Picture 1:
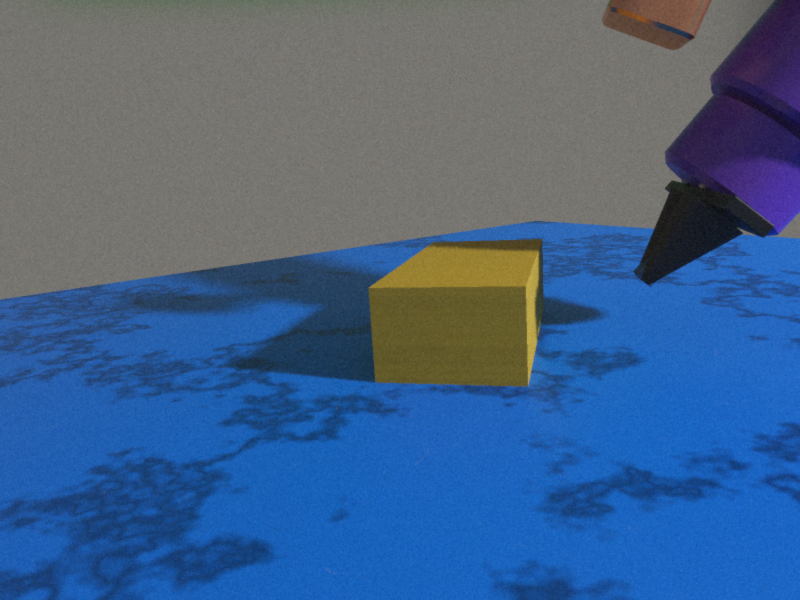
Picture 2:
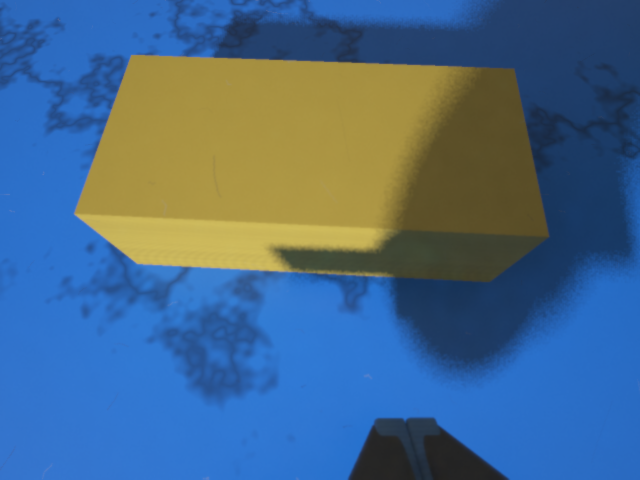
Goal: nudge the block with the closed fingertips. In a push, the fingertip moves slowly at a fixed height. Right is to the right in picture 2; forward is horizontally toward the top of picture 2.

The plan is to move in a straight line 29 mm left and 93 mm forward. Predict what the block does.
It slides along with almost no turn.
